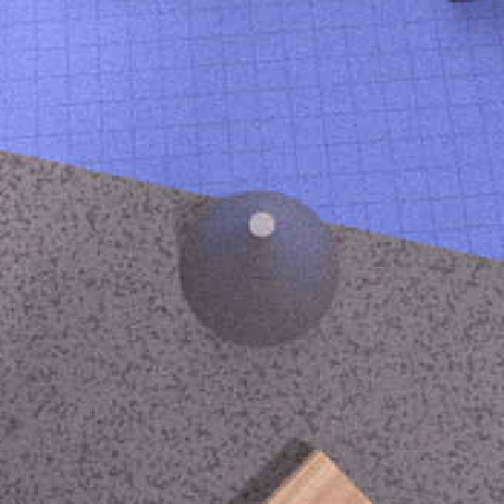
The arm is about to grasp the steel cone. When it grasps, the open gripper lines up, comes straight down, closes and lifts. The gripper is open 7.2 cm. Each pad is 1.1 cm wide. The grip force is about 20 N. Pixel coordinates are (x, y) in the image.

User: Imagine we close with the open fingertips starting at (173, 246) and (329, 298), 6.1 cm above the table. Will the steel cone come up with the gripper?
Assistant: No
